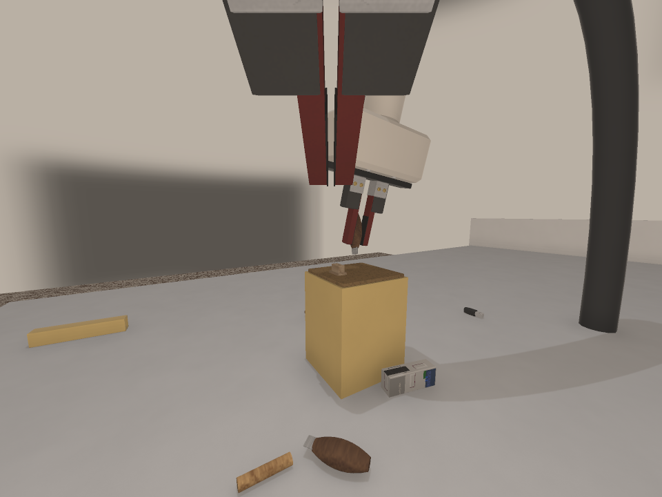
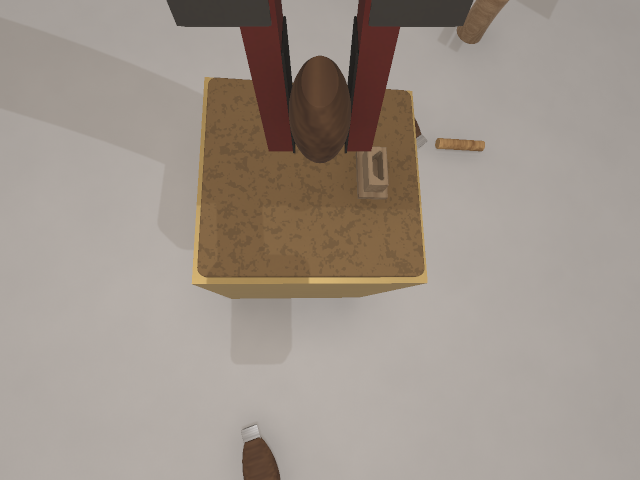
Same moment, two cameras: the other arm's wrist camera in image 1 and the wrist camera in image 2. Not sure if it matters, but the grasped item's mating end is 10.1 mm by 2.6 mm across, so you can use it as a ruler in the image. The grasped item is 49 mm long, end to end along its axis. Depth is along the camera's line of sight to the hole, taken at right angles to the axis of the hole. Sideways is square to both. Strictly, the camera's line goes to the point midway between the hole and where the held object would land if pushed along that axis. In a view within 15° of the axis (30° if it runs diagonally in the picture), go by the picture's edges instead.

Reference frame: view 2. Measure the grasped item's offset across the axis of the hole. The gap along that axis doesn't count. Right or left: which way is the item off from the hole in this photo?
It's off to the left.

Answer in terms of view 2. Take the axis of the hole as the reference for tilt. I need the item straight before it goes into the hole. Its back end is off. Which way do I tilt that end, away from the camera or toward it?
Away from the camera.

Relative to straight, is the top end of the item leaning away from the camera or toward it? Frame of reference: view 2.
It leans 15.9 degrees toward the camera.
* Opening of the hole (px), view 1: (337, 264)
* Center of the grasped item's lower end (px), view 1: (355, 254)
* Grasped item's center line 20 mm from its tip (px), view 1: (354, 236)
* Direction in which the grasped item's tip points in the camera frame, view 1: [0.01, 0.99, -0.14]
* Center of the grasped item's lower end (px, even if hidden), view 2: (320, 145)
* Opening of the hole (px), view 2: (378, 165)
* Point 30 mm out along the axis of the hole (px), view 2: (409, 119)
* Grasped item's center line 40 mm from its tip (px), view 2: (320, 100)
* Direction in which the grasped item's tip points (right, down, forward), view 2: [0.00, -0.04, 1.00]
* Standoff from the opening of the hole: 10.1 mm
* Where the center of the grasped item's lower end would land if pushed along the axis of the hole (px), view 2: (316, 158)
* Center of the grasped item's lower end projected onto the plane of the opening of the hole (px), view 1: (355, 262)
